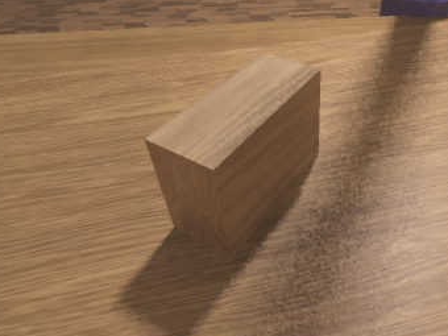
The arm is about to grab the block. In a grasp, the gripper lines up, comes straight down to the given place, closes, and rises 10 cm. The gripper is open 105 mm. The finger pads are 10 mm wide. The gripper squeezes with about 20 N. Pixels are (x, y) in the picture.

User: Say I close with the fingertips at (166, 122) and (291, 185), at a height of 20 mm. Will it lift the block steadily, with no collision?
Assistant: Yes
